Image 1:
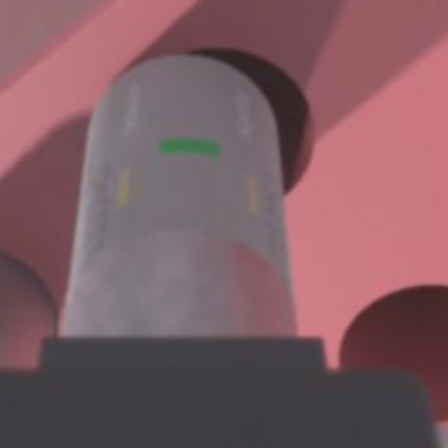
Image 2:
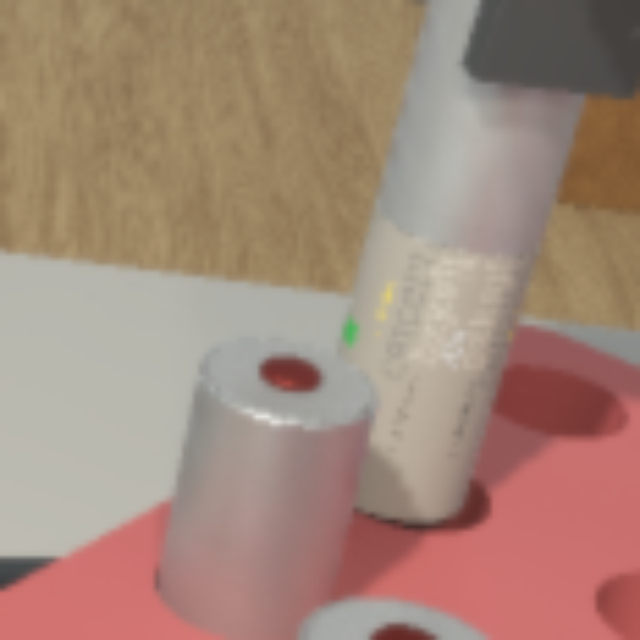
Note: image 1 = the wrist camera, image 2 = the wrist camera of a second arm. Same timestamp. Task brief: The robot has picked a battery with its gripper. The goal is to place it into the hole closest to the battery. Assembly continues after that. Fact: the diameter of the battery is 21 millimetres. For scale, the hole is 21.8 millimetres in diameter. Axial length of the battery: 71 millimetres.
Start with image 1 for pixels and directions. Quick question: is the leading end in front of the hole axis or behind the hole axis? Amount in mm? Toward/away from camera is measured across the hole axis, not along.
Behind, 1 mm

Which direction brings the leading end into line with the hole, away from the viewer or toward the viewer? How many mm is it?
Toward, 1 mm

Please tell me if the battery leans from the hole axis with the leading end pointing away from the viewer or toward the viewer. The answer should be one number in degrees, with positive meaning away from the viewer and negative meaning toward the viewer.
+3

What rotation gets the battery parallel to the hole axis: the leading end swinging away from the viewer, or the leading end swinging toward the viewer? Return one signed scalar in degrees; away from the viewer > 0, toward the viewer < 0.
-3

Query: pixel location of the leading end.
(182, 140)

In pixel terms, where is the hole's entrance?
(217, 136)

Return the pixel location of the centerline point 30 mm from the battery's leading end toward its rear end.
(181, 286)

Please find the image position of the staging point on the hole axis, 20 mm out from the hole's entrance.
(210, 234)

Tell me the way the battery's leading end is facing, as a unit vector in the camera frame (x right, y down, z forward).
[0.00, -0.56, 0.83]

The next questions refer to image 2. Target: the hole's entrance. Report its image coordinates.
(410, 489)

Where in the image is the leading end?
(384, 484)

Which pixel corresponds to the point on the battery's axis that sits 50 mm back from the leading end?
(485, 124)

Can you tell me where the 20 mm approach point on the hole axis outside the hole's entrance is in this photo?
(444, 354)

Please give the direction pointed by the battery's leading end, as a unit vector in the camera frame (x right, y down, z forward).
[-0.17, 0.86, 0.48]

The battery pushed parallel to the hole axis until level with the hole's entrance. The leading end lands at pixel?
(383, 489)

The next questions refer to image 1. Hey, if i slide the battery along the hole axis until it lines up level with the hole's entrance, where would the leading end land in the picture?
(183, 137)

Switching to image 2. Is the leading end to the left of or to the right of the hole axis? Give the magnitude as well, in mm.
Left, 3 mm
